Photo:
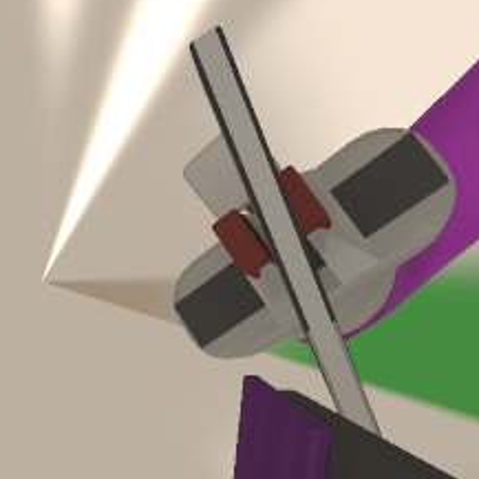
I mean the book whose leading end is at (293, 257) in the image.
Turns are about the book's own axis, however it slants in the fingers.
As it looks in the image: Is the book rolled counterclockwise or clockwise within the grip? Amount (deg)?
clockwise, 13°
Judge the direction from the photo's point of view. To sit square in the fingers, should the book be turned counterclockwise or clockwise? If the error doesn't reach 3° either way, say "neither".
counterclockwise
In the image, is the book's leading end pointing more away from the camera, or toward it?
toward
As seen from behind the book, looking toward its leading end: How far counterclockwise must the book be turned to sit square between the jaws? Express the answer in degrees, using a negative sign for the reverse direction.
-13
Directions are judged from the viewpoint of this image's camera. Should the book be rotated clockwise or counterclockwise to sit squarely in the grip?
counterclockwise
